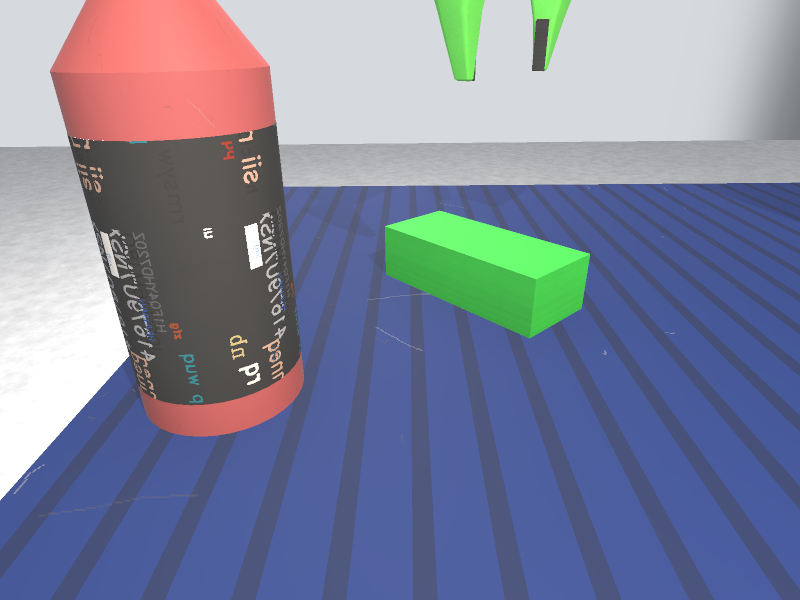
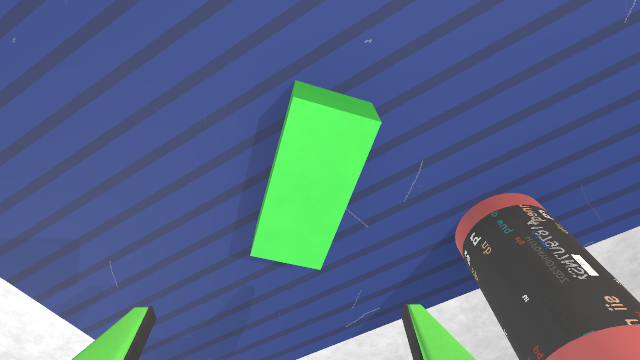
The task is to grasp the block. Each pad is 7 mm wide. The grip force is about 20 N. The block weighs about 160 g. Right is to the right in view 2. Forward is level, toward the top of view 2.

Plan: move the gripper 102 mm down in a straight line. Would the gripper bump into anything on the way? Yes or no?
No
